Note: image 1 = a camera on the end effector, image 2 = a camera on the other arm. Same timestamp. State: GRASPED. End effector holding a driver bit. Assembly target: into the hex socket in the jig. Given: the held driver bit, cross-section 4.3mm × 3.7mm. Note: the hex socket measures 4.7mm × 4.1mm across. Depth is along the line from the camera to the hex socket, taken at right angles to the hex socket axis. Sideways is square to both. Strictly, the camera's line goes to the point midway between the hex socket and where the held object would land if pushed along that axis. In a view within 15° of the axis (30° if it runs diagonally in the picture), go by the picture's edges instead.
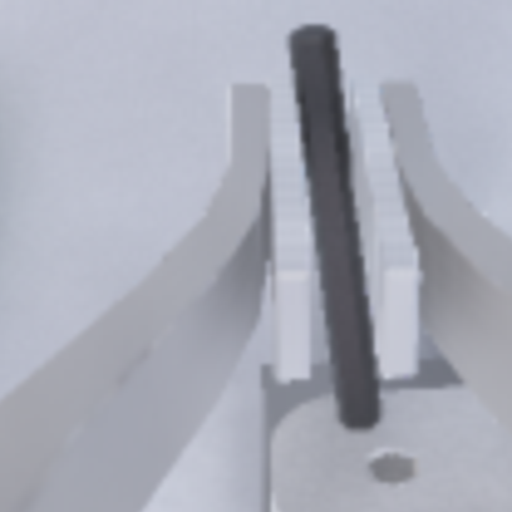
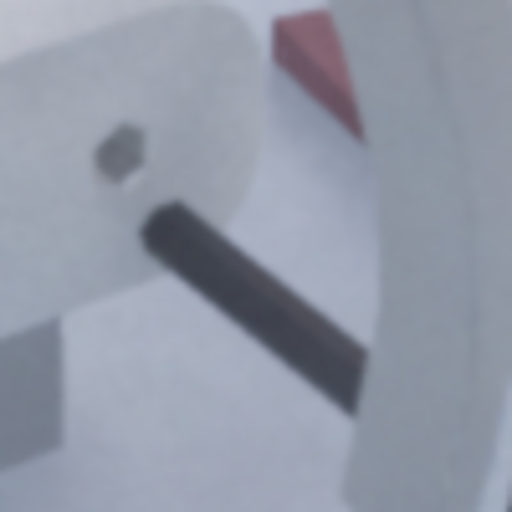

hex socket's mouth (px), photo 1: (392, 465)
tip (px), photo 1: (360, 421)
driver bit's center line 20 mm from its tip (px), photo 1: (338, 245)
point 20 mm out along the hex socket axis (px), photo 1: (398, 305)
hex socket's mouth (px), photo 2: (124, 158)
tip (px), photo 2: (159, 223)
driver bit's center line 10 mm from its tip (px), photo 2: (257, 301)
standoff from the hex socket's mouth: 0.4 mm
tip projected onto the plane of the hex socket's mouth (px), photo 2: (155, 220)
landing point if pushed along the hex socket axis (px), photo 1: (360, 424)

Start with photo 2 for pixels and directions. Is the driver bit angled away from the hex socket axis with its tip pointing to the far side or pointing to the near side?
near side

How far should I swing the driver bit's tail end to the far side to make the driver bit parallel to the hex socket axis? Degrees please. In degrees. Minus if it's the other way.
-11

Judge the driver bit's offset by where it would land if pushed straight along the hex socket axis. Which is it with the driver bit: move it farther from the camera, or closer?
Move it closer to the camera, 6.0 mm.

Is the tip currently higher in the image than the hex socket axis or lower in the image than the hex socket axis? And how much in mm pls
2.1 mm lower

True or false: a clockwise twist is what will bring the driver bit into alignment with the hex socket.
True

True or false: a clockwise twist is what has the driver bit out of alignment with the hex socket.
False

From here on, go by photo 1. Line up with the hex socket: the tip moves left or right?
right

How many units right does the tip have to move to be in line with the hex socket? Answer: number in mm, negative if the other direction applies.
3.1
